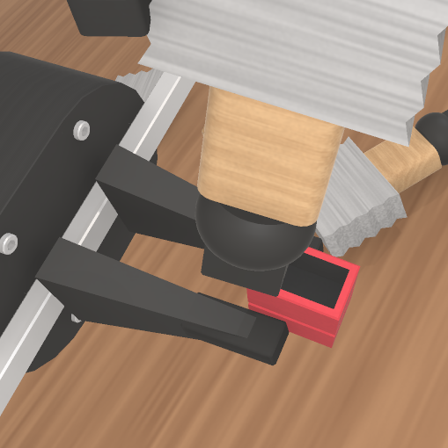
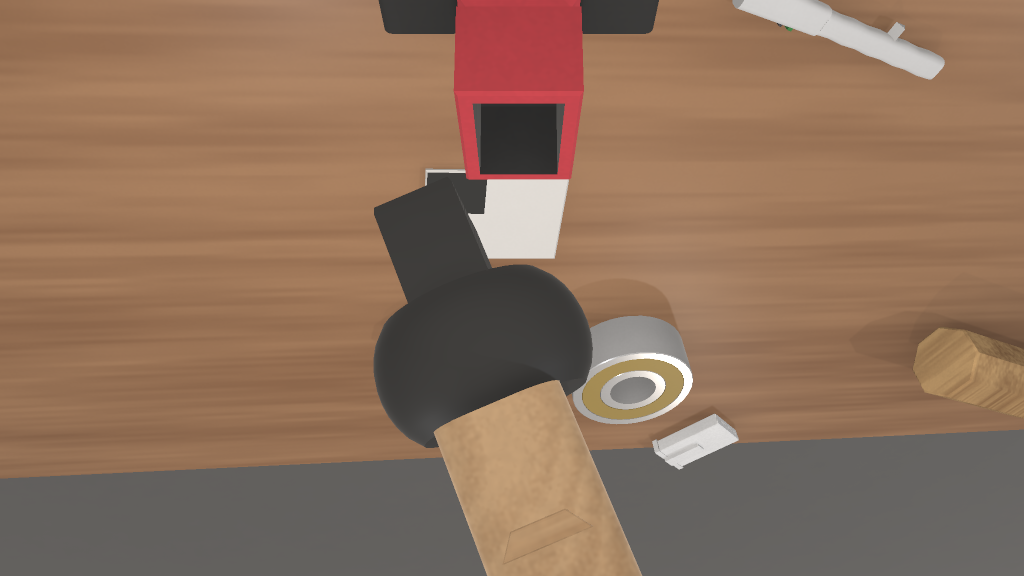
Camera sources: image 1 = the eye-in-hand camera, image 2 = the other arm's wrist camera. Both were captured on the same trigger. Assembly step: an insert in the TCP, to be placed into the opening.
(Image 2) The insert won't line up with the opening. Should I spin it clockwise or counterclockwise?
Spin it 7° clockwise.

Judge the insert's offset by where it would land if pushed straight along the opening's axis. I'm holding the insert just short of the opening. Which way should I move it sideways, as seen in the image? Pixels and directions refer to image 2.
Right.

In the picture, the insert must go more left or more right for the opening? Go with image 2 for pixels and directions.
More right

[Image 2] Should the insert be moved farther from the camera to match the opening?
Yes

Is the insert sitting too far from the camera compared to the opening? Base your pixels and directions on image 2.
No

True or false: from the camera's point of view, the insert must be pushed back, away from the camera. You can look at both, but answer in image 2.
True

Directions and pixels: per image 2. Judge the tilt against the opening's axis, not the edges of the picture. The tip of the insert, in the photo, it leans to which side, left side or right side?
left

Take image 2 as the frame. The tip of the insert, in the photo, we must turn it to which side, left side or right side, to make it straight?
right

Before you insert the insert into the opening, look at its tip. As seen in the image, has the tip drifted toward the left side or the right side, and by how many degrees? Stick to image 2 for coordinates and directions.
The left side, 22 degrees
